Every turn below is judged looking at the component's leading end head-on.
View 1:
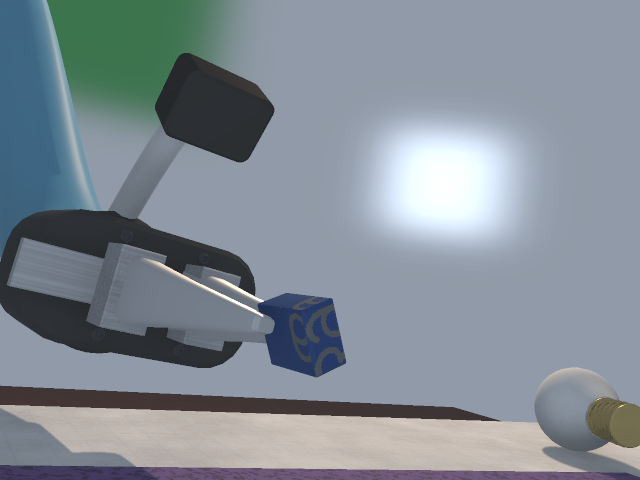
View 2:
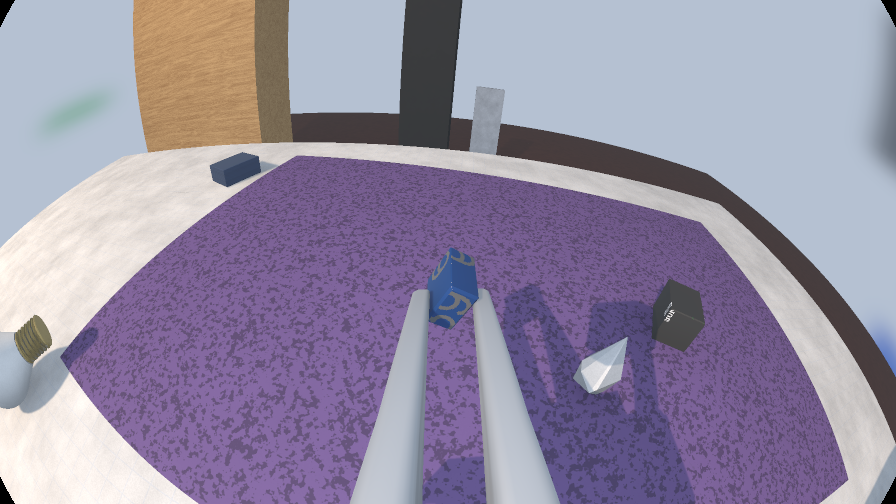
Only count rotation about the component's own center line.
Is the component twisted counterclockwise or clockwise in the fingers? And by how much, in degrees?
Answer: counterclockwise, 31°
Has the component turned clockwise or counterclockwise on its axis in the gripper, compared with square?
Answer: counterclockwise
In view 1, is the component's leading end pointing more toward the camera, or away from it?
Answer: toward
